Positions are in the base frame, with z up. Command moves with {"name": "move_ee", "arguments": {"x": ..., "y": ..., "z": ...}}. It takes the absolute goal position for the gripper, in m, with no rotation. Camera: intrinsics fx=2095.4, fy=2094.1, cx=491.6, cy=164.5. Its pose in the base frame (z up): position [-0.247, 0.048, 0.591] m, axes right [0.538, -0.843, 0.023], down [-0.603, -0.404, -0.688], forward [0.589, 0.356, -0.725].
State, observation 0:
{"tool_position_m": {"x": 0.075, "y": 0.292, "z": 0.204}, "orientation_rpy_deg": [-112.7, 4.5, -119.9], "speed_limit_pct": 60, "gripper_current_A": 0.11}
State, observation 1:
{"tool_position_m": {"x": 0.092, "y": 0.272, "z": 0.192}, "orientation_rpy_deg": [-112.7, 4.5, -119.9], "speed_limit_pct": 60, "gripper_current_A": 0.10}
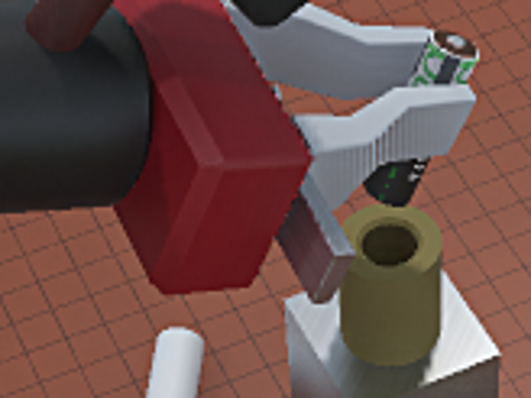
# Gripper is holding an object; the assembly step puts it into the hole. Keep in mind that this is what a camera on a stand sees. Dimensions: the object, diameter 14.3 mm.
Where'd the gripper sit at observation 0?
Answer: {"x": 0.075, "y": 0.292, "z": 0.204}
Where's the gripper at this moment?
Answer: {"x": 0.092, "y": 0.272, "z": 0.192}
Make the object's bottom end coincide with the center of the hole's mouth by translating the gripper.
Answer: {"name": "move_ee", "arguments": {"x": 0.092, "y": 0.271, "z": 0.172}}
